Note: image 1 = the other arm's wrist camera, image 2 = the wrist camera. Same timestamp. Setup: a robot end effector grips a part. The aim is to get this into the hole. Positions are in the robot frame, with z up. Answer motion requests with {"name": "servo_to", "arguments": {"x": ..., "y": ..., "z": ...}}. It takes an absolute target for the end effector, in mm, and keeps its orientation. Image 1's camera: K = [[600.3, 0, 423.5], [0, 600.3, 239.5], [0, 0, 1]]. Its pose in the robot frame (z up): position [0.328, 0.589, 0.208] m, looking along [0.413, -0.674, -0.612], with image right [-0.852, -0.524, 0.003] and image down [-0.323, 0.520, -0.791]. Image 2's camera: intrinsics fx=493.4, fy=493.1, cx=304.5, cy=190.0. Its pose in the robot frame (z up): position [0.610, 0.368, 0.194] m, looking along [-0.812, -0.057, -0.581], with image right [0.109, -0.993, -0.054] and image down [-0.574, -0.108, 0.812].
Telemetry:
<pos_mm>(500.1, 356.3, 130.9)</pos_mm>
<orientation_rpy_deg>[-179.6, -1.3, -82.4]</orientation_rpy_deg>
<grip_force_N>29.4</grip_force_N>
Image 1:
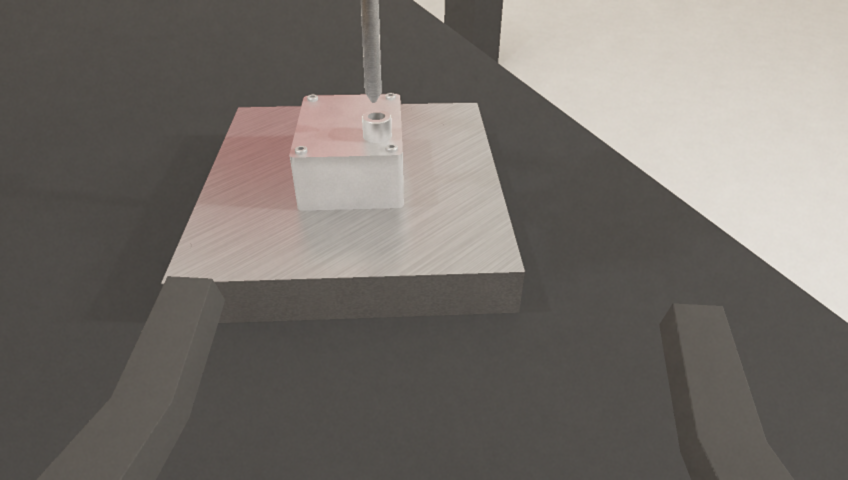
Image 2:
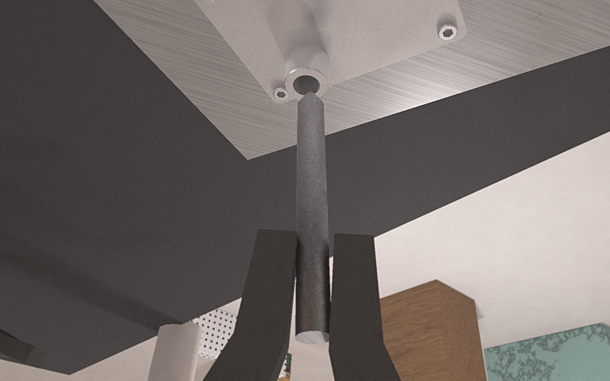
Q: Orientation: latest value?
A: [-179.6, -1.3, -82.4]
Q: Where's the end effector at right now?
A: (500.1, 356.3, 130.9)
